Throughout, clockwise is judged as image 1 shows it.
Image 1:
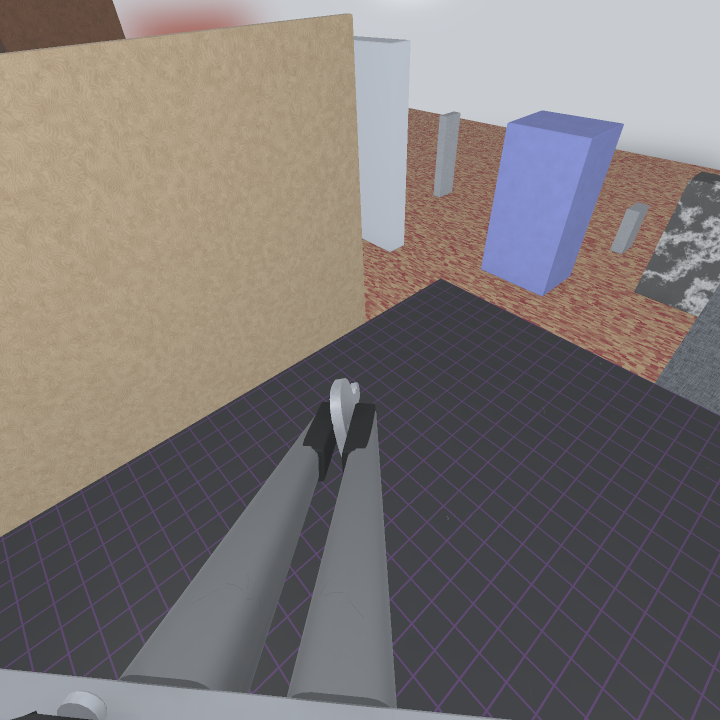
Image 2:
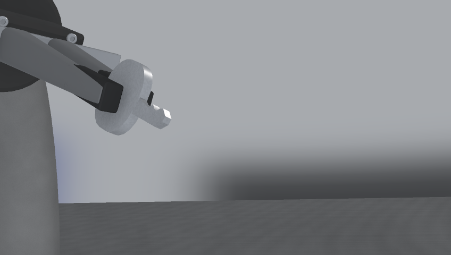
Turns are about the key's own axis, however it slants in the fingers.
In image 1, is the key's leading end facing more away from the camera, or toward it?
Away
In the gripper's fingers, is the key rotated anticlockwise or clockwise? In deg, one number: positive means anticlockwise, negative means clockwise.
12
